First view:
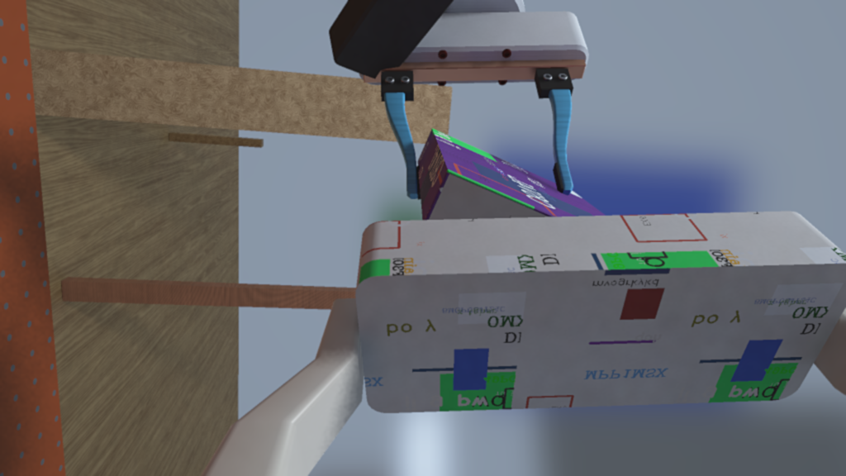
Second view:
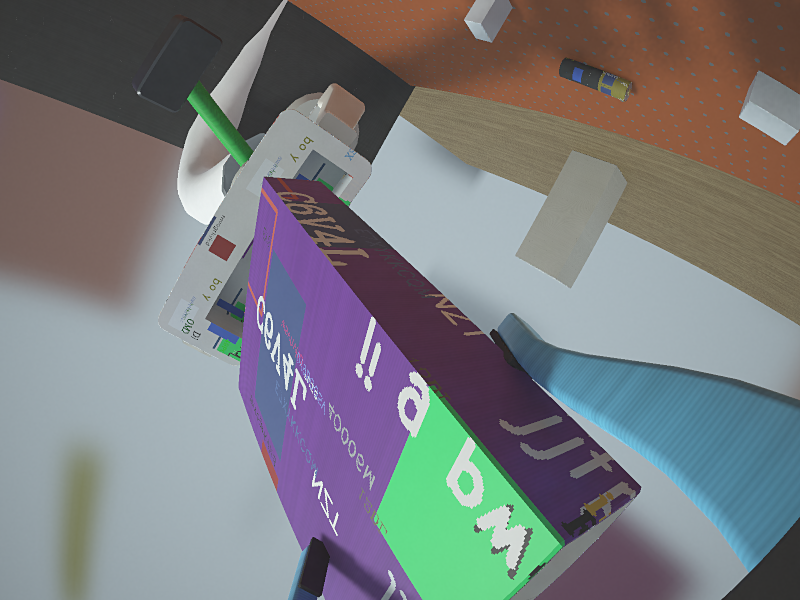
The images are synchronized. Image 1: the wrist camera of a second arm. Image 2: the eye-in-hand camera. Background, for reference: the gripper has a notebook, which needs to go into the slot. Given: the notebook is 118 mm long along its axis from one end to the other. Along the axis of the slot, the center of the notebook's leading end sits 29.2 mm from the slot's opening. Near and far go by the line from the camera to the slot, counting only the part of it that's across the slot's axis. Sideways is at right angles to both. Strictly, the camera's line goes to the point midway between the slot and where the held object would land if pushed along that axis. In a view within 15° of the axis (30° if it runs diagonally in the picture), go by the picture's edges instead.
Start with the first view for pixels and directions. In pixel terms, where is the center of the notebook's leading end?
(554, 248)

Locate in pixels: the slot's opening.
(559, 305)

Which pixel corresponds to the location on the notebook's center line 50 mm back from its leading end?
(521, 208)

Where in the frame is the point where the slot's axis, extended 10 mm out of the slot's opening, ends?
(550, 281)

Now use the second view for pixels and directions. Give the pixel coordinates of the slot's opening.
(274, 249)

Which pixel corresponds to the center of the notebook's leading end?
(272, 293)

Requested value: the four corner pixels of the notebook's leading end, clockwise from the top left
(264, 176), (318, 181), (282, 381), (239, 385)

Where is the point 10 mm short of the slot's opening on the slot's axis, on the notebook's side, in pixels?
(274, 257)

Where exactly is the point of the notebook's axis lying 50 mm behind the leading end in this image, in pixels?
(325, 395)

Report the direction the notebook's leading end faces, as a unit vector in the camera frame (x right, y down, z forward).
[-0.48, -0.52, 0.71]

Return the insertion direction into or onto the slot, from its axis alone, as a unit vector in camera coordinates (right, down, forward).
[-0.26, -0.40, 0.88]

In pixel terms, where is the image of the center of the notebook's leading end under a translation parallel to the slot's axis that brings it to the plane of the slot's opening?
(272, 265)

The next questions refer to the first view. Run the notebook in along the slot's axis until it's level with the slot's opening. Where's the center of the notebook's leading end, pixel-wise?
(580, 313)

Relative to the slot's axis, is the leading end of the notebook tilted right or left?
Right

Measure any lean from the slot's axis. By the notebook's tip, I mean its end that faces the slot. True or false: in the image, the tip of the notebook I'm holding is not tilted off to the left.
True

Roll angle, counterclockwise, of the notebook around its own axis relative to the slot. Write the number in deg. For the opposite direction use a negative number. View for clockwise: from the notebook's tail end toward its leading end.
24.8

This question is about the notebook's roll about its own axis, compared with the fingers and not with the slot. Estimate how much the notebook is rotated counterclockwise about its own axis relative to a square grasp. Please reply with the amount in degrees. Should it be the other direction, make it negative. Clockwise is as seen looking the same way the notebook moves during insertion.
24.8

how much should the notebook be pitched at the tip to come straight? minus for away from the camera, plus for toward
-16.0°

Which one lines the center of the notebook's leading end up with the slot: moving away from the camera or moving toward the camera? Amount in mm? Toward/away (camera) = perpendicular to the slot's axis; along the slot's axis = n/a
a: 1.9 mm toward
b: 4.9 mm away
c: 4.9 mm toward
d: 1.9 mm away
c

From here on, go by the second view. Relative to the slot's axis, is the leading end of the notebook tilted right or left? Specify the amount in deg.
Left, 14.6 deg
